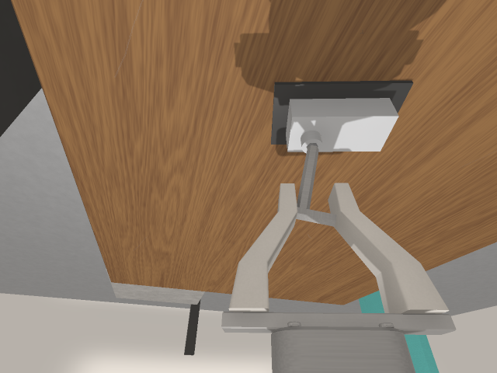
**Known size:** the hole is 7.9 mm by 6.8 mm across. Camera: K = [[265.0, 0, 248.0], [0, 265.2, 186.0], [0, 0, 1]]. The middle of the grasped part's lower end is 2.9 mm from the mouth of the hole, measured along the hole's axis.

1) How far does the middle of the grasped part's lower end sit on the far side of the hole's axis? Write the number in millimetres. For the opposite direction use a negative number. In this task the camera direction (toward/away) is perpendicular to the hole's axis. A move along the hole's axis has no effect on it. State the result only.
-1.2

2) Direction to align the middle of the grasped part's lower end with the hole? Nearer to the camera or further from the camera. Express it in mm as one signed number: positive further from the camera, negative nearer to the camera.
+1.2

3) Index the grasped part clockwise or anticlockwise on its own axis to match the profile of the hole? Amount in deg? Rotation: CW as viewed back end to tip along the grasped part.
Hard to tell from this view: somewhere between 25.0° clockwise and 5.0° anticlockwise. A closer look or another angle would help.

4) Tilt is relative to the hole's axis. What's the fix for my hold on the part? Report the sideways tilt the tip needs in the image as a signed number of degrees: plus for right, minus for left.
-14.1°
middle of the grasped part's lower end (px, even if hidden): [313, 148]
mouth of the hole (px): [312, 146]
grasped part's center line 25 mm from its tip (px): [307, 178]
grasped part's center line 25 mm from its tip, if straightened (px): [319, 179]
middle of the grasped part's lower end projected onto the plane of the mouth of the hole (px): [312, 145]
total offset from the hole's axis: 1.3 mm
